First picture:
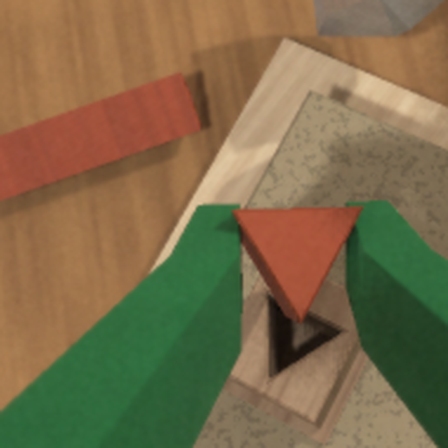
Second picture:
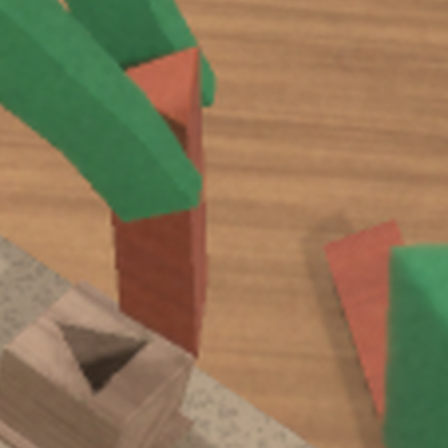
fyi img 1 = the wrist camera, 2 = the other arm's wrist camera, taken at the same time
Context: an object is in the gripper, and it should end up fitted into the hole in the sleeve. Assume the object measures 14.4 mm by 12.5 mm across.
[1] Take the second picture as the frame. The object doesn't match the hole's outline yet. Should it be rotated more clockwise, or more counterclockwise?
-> It should be rotated more clockwise.

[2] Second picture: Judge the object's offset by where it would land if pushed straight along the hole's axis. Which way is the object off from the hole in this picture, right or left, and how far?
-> Right, 10 mm

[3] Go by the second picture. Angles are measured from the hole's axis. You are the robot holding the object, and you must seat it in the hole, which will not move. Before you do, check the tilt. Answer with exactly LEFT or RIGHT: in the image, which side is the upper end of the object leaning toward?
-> LEFT

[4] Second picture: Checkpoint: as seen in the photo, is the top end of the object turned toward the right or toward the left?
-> left

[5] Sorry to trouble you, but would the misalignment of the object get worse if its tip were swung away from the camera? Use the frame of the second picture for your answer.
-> Yes

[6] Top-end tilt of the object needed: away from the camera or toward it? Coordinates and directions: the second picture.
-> The top end needs tilting 7.8° away from the camera.
